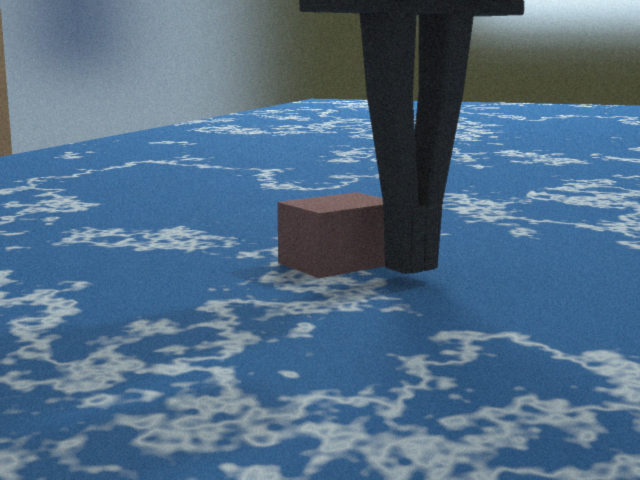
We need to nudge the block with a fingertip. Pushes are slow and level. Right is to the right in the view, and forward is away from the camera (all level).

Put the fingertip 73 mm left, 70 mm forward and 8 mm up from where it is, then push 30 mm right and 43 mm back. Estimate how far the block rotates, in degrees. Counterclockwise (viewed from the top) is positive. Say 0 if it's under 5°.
24
